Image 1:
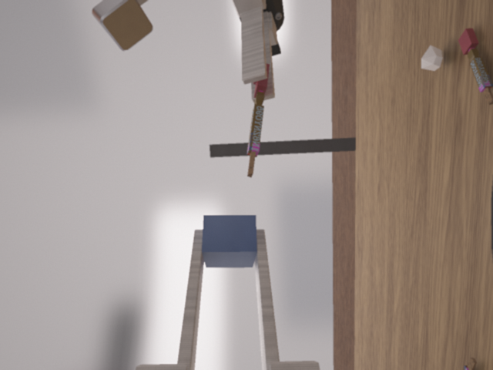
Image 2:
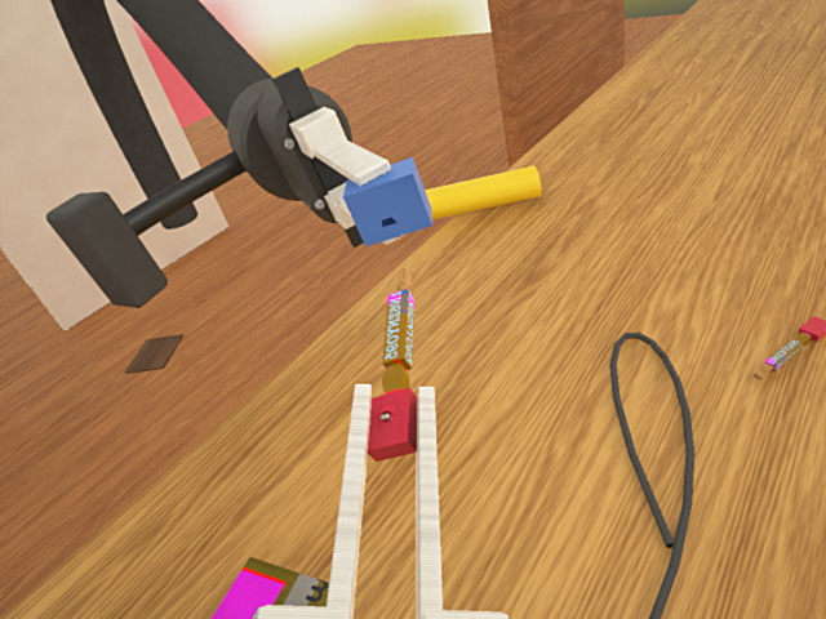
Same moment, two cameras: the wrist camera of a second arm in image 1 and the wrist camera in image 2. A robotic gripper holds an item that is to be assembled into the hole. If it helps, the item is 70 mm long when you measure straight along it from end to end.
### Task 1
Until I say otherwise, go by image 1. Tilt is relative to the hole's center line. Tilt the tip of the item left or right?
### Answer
Right

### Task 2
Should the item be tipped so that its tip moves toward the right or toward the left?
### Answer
Its tip should move toward the right.

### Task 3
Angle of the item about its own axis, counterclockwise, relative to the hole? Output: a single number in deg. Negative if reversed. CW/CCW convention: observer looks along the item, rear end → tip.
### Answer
6.3

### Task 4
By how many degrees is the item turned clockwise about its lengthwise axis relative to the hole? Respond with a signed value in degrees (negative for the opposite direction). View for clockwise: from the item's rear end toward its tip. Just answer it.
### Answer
-6.3

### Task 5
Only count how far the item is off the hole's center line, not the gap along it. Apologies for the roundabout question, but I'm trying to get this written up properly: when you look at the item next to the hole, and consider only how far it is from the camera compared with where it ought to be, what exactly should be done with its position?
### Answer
Move it closer to the camera

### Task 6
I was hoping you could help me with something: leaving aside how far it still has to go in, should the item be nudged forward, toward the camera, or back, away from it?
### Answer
forward

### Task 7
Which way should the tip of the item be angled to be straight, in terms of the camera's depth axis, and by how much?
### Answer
Toward the camera, 3.9°

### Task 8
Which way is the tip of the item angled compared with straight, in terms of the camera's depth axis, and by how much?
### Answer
Away from the camera, 3.9°
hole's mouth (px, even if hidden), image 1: [238, 224]
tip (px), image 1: [250, 175]
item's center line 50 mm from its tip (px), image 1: [259, 96]
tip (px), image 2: [403, 271]
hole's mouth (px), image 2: [388, 221]
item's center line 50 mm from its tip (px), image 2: [395, 389]
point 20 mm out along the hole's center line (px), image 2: [386, 248]
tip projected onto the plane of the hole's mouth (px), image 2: [404, 232]
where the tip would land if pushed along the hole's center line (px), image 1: [251, 228]

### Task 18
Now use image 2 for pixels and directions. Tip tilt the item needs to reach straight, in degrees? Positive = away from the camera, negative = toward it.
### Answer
+8.5°

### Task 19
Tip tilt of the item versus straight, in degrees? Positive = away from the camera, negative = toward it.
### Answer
-8.5°

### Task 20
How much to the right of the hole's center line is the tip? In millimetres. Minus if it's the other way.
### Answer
6.5

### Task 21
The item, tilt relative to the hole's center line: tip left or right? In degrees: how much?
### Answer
right, 0.9 degrees
